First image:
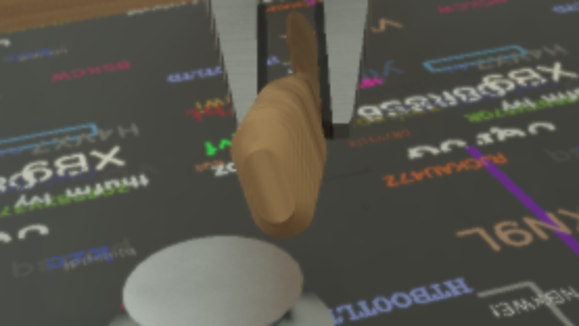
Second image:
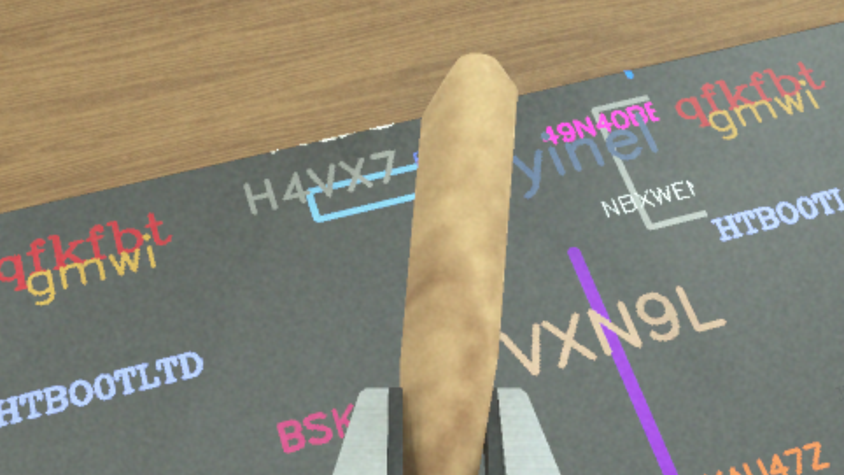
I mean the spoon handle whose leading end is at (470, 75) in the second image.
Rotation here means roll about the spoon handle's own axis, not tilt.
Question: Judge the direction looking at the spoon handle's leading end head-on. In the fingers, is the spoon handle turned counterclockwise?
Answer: Yes
